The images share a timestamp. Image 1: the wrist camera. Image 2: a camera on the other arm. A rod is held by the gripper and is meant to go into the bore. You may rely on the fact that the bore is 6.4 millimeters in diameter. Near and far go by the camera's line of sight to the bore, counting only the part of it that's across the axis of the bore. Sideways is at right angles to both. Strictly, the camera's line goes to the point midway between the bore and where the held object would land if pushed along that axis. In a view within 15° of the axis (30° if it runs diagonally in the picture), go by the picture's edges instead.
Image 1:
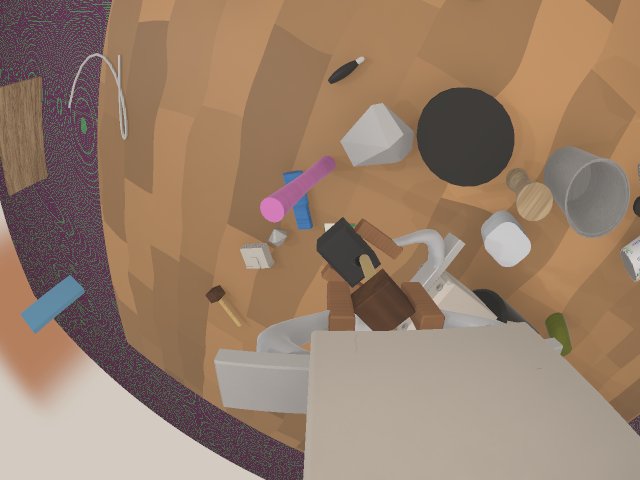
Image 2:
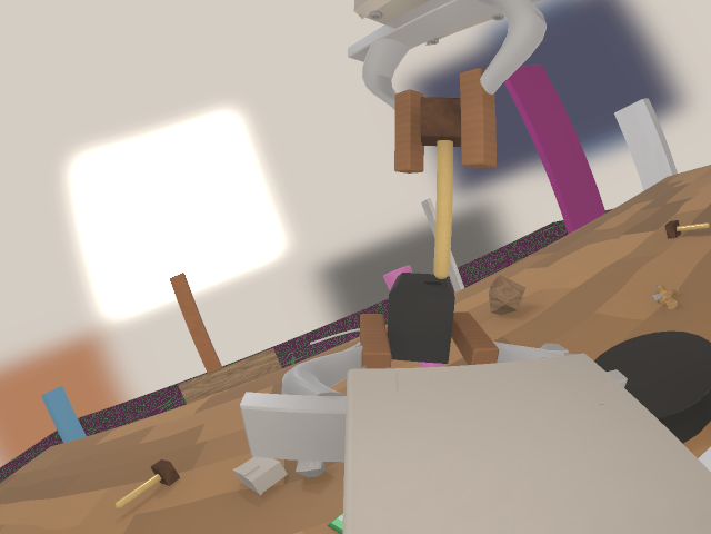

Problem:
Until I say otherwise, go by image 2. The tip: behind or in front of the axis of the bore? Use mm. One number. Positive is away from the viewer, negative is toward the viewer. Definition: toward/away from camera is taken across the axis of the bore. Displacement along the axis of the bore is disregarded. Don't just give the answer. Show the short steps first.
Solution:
Image 2: tip at [440, 278], bore at [433, 283]
Image 1: tip at [363, 257], bore at [360, 261]
Let g be the gap along the axis, d the offset away from image 2's camera, and s the offset to the right in image 2
s ≈ 2.5 mm
In image 2 it looks 1.6 mm out along the axis: 0.98 g + 0.2 d = 1.6
In image 1 it looks -0.9 mm out along the axis: 0.35 g - 0.89 d - 0.29 s = -0.9
Solving: g = 1.5 mm, d = 0.8 mm
Final answer: 0.8

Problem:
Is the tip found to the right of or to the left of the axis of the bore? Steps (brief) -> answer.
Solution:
Tip at [440, 278], bore at [433, 283]
Gap along the axis ≈ 1.5 mm
Pushed straight in, it lands at [440, 283]
Its miss has a component of 7.2 px to the right
Scale that way ≈ 2.83 px/mm
Offset = 7.2 / 2.83 = 2.5 mm
Final answer: right
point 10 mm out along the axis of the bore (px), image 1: [363, 267]
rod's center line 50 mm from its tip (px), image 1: [379, 298]
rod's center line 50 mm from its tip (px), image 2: [445, 135]
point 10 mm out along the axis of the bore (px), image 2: [435, 254]
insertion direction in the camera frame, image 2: [-0.02, 0.99, 0.16]
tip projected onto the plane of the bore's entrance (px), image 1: [363, 257]

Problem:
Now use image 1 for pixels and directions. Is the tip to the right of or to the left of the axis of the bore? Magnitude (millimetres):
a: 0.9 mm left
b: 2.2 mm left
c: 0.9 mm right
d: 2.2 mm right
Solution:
d

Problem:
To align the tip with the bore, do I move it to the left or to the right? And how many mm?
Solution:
left, 2.2 mm

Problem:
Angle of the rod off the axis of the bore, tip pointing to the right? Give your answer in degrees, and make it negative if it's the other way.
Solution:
0
